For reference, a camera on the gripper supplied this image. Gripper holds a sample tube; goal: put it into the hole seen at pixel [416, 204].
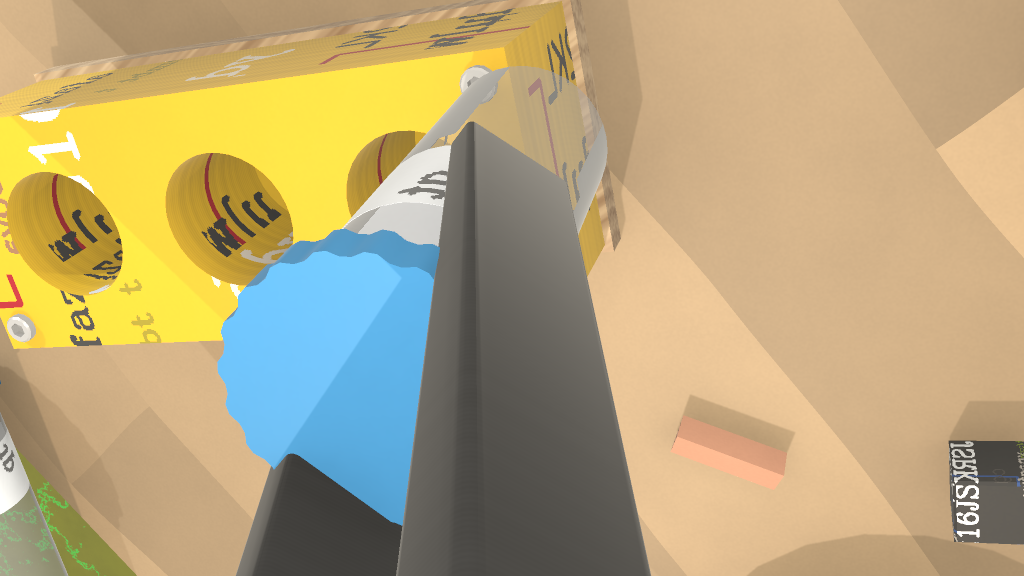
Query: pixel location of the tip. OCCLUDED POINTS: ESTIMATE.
(527, 144)

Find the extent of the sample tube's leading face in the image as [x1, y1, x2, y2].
[456, 72, 599, 211]

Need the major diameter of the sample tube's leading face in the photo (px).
147

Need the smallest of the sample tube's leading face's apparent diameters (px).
134

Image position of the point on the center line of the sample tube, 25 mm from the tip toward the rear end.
(490, 202)

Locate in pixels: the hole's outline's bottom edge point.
(419, 273)

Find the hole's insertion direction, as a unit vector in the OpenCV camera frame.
[0.29, -0.43, 0.86]

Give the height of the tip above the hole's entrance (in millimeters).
5.1

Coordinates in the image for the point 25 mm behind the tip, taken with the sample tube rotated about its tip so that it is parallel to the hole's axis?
(479, 198)

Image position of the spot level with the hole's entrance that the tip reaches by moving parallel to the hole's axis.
(535, 134)

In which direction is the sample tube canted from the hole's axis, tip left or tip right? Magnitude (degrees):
4.0 degrees left

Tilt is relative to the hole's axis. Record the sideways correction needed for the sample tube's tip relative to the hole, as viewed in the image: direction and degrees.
Right, 4.0°

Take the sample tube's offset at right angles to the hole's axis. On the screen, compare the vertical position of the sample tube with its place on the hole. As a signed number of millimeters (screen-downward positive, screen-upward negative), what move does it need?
+15.6 mm

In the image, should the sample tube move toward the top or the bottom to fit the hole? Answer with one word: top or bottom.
bottom

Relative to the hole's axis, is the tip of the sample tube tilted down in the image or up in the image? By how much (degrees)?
1.1 degrees up

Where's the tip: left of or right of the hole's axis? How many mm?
22.4 mm right

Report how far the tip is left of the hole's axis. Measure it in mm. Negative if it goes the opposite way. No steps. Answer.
-22.4
